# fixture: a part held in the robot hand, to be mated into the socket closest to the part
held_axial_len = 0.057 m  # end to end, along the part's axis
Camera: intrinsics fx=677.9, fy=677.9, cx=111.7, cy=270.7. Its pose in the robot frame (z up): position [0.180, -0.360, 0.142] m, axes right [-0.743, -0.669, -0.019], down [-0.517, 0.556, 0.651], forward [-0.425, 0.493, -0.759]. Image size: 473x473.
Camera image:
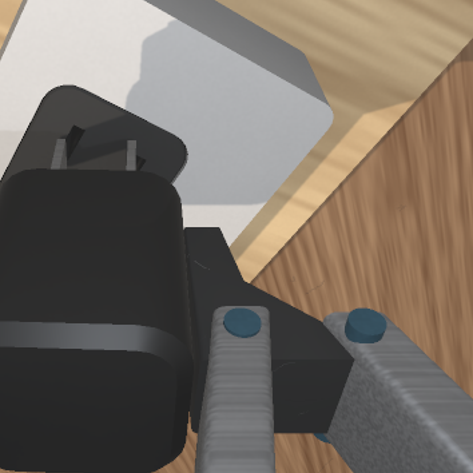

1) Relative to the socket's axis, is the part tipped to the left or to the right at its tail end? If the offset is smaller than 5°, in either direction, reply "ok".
ok
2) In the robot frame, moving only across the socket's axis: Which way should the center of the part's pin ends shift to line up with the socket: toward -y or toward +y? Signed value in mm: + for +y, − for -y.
1
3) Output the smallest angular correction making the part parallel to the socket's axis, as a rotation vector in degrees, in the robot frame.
[-1, -2, 0]
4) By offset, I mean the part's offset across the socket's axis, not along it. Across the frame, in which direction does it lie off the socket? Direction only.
right
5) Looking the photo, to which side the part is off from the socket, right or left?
Right
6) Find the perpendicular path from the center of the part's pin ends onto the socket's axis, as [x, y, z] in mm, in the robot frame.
[0.9, 1.4, 0.0]
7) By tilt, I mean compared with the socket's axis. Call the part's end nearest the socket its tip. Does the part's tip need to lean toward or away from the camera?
It needs to lean toward the camera.
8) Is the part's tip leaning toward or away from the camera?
It's leaning away from the camera.
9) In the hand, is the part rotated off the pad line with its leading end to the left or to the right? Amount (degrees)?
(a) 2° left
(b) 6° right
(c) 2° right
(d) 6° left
c
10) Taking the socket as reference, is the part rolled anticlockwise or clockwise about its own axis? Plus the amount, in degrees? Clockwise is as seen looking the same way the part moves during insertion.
Anticlockwise, 28°
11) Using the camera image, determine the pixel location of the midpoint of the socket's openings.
(88, 178)
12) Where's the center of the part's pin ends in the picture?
(97, 178)
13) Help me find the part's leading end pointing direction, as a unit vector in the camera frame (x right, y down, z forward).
[0.04, -0.62, 0.78]
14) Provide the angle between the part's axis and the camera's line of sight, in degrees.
31°
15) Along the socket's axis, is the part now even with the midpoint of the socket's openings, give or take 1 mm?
Yes
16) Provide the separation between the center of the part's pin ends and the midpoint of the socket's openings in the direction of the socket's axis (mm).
1 mm
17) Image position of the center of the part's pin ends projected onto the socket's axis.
(88, 180)
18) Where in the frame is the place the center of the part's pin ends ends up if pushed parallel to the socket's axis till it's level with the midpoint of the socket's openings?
(97, 176)
